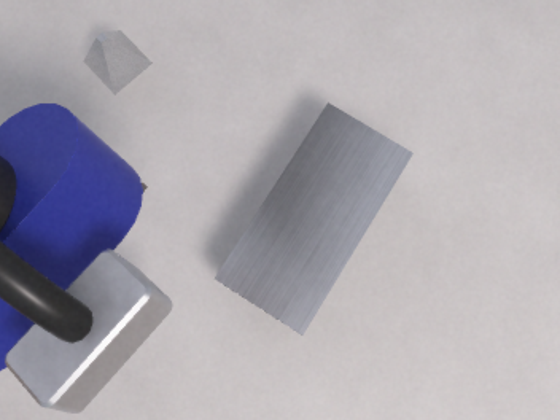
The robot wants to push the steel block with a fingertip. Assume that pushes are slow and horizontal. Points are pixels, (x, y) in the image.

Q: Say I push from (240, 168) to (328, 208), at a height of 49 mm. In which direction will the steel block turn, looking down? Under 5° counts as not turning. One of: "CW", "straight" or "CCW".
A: CW
